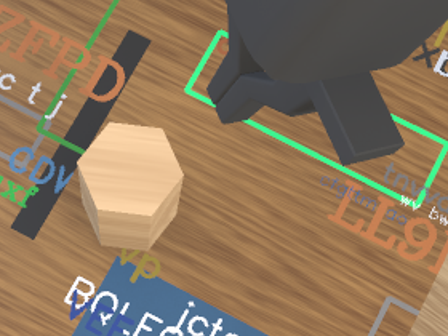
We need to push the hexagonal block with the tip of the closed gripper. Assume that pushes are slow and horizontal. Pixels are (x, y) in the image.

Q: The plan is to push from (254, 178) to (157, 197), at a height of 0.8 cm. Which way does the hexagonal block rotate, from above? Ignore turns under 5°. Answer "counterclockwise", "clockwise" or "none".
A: none
